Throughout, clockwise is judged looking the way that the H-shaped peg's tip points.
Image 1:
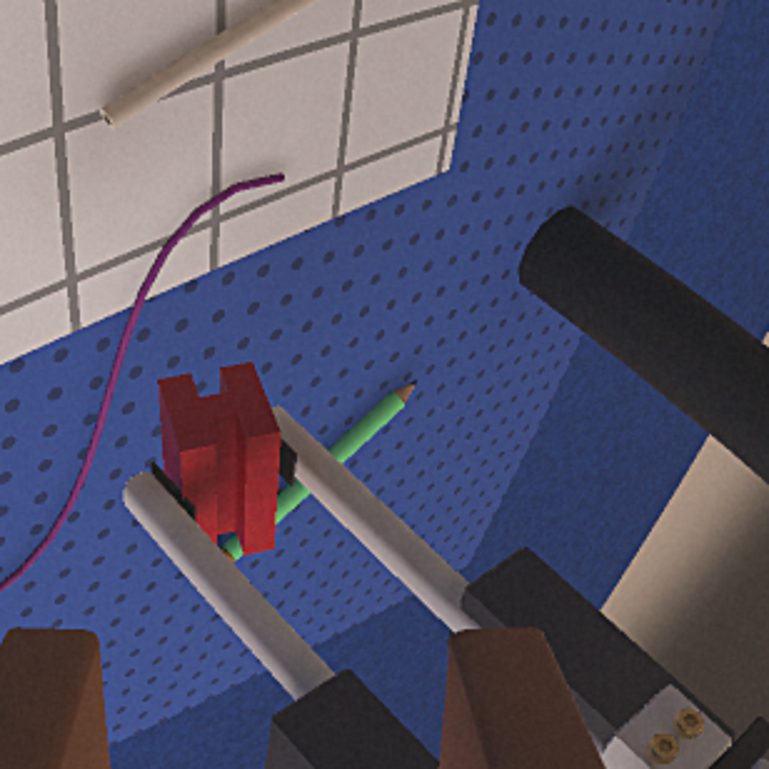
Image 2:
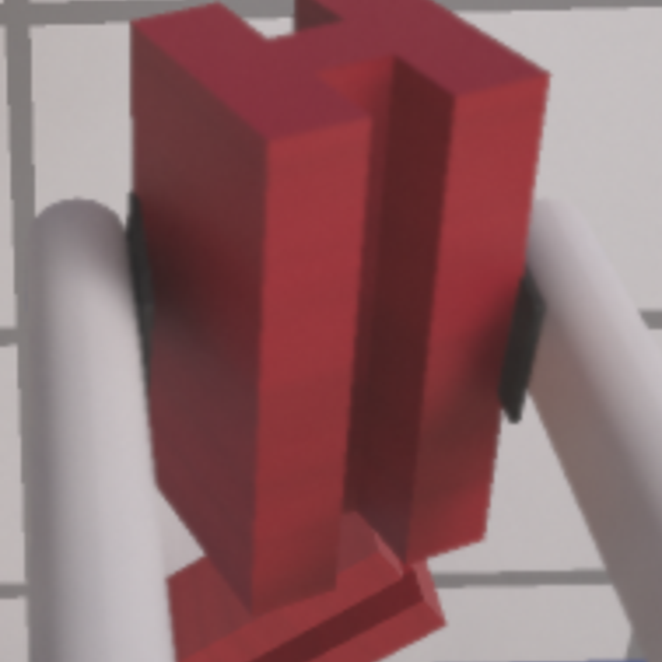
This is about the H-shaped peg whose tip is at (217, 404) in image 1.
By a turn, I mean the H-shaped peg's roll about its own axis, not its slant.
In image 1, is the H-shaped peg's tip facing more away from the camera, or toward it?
Toward
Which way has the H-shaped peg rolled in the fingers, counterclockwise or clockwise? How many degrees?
Counterclockwise, 21°
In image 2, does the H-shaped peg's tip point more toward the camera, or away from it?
Away
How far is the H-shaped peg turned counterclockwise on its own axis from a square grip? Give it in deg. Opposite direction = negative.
21
